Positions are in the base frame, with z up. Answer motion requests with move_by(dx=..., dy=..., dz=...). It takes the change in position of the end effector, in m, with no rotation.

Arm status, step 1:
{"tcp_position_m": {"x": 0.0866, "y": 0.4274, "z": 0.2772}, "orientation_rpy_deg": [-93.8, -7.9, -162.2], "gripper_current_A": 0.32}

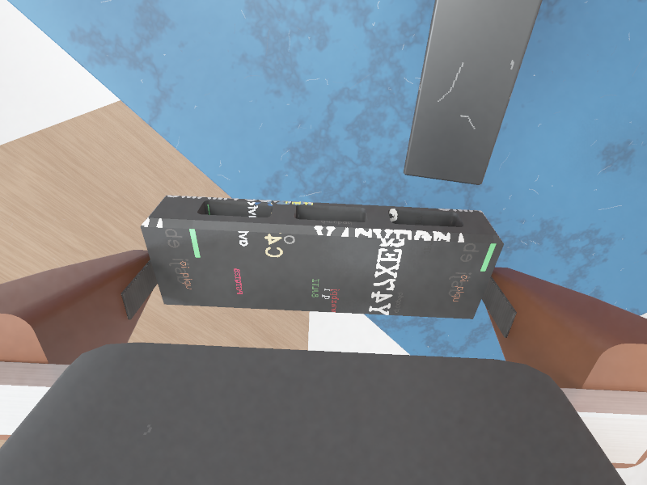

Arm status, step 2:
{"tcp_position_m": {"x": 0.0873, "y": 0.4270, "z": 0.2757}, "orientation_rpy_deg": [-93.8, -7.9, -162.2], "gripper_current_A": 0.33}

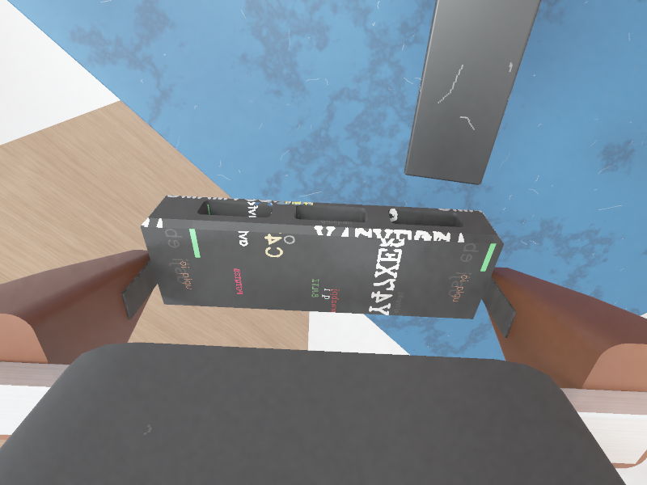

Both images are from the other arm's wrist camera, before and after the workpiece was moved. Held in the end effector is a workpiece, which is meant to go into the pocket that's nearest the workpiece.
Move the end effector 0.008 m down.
move_by(dx=0.0000, dy=0.0000, dz=-0.0080)
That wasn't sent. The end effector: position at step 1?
{"x": 0.0866, "y": 0.4274, "z": 0.2772}
